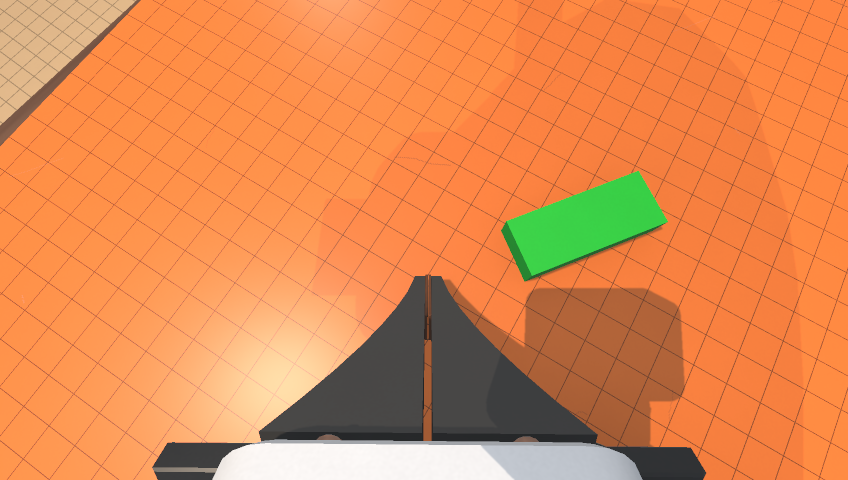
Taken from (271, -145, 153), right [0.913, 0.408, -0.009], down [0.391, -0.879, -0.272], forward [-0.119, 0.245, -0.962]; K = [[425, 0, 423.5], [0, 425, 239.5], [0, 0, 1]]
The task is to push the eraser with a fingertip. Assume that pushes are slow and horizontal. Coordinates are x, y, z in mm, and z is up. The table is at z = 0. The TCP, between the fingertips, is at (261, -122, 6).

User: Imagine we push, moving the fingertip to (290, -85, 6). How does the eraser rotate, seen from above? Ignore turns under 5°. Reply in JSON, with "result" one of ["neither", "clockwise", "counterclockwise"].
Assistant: {"result": "clockwise"}

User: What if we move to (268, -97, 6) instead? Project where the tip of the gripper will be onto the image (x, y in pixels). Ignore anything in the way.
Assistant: (471, 230)

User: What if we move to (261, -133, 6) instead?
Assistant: (414, 316)

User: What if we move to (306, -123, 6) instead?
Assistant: (548, 341)
